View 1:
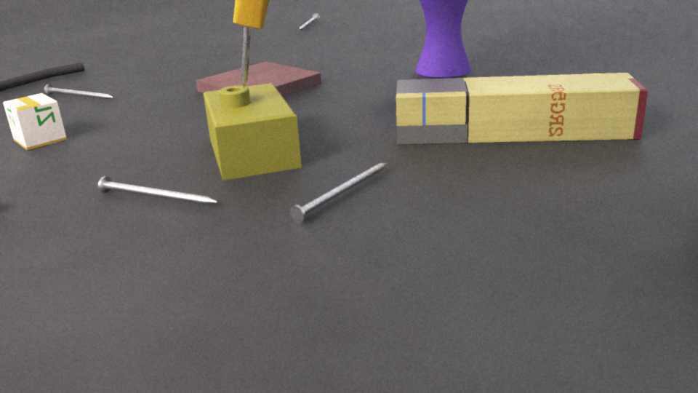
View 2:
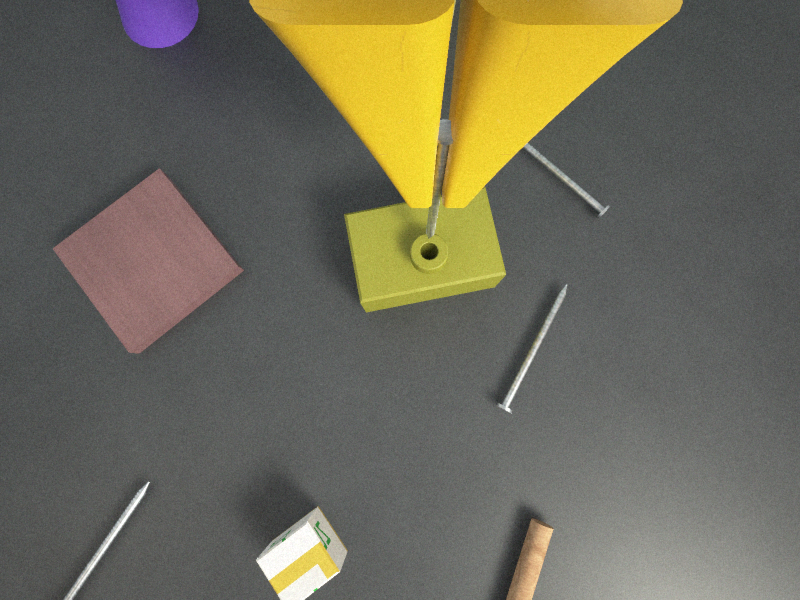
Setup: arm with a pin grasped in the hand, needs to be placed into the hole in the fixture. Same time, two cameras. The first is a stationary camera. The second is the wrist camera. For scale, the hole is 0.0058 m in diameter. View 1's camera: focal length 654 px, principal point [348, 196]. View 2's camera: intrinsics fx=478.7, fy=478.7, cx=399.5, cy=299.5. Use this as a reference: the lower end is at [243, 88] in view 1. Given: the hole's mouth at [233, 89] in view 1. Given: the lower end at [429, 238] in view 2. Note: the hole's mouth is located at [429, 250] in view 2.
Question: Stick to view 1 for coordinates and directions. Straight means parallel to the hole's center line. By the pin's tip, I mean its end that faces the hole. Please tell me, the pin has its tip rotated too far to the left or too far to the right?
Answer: Too far to the left.
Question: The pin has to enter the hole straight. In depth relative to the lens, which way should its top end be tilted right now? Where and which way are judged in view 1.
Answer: Away from the lens
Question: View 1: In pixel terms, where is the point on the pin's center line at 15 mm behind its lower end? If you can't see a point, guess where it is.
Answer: [245, 52]
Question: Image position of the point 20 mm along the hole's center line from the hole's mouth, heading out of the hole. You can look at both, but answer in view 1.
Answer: [227, 40]
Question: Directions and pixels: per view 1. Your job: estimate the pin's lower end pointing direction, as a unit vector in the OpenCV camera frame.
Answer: [-0.13, 0.89, 0.44]
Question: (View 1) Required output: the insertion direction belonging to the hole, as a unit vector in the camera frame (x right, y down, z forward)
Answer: [0.05, 0.90, 0.43]
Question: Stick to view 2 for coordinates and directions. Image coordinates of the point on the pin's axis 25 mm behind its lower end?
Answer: [435, 196]
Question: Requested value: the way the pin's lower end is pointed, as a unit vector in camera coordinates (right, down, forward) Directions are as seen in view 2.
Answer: [-0.01, 0.34, 0.94]
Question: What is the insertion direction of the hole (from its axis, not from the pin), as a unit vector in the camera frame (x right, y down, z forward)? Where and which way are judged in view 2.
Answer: [0.02, 0.17, 0.99]
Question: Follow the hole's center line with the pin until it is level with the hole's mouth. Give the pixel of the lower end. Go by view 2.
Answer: [429, 238]
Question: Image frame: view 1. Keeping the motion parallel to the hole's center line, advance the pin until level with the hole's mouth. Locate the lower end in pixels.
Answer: [243, 88]
